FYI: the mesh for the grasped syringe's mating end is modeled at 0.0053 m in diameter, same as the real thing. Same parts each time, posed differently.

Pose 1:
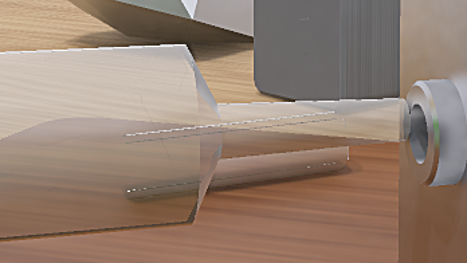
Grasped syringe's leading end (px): (403, 119)

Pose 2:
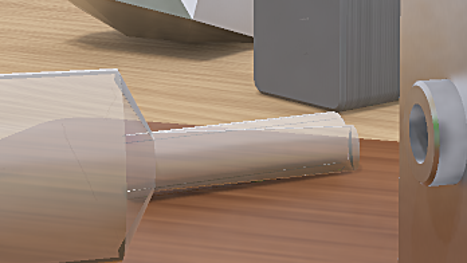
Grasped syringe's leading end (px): (354, 147)

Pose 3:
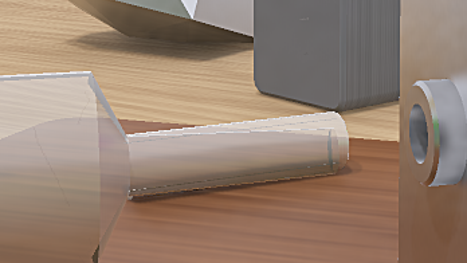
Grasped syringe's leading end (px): (333, 150)

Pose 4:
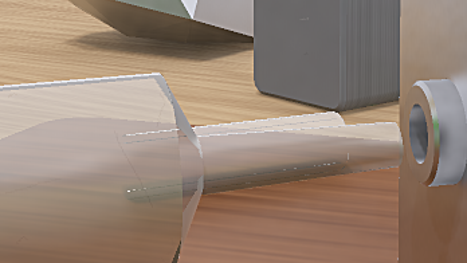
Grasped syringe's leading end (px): (395, 144)

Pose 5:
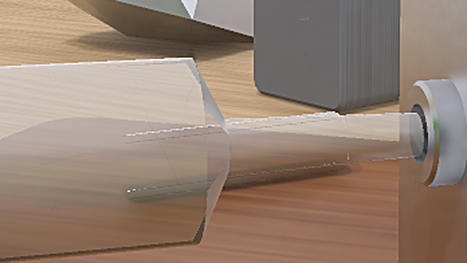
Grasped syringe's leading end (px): (416, 134)

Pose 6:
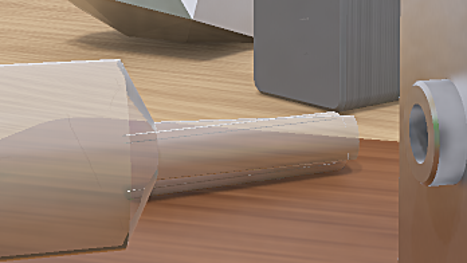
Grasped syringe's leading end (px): (353, 137)

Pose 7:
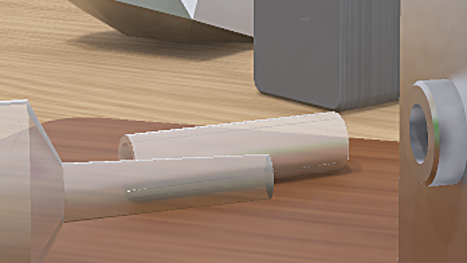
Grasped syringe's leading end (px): (269, 176)

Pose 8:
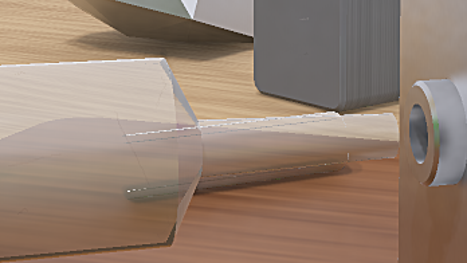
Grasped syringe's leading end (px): (392, 135)
